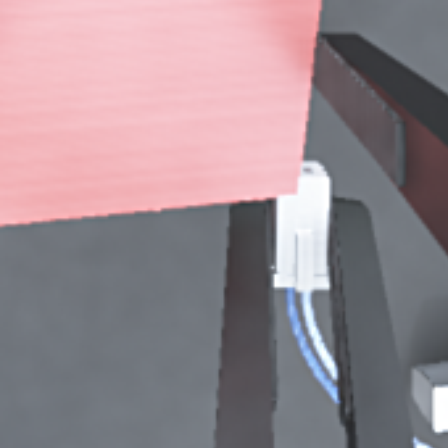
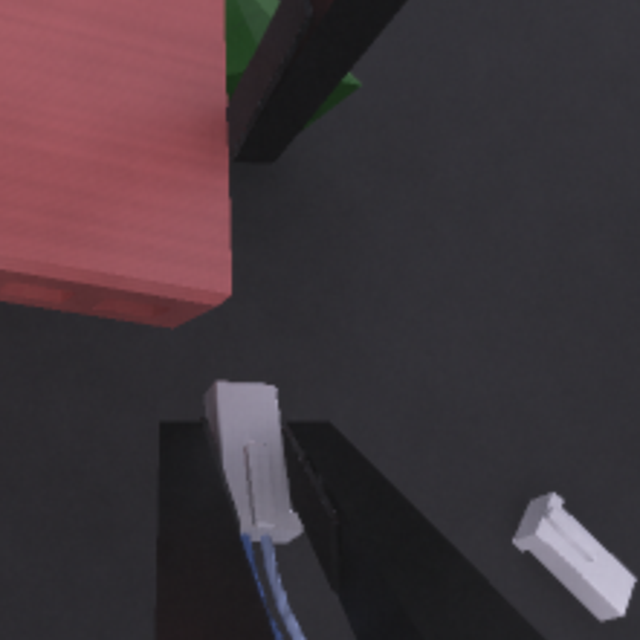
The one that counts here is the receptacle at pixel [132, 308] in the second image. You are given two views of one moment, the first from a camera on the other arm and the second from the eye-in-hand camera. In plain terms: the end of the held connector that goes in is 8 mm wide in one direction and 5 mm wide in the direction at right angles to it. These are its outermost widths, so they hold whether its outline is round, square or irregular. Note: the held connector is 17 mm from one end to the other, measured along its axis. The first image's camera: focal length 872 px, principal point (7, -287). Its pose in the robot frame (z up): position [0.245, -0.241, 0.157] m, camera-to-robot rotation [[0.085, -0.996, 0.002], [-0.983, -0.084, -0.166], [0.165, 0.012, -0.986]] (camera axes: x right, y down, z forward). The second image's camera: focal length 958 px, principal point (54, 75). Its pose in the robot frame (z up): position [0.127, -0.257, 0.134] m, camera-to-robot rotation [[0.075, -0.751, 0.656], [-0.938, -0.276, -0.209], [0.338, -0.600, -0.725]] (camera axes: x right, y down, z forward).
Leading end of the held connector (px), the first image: (299, 169)
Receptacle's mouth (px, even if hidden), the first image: (212, 169)
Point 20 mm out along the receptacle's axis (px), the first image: (201, 285)
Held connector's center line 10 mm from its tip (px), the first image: (297, 232)
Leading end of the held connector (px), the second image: (239, 389)
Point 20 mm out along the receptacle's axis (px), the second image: (128, 489)
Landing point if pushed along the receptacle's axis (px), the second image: (237, 338)
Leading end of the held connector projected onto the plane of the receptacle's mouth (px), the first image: (303, 134)
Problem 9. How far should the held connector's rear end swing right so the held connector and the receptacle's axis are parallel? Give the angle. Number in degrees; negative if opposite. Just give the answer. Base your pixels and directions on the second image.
-4
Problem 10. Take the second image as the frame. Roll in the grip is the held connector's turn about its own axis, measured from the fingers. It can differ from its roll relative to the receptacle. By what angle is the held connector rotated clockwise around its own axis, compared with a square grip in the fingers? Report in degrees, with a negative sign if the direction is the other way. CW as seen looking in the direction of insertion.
+12
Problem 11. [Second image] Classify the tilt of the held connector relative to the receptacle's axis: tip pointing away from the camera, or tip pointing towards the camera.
Away
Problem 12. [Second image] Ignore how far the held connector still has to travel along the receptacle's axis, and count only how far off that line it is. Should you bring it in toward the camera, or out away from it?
In toward the camera
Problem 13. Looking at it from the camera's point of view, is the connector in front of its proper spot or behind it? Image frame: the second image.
behind
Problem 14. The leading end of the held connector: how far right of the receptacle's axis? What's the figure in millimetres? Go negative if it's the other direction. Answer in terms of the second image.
+13
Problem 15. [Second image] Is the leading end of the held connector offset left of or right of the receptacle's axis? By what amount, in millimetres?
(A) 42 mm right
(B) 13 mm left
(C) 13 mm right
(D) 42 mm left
C
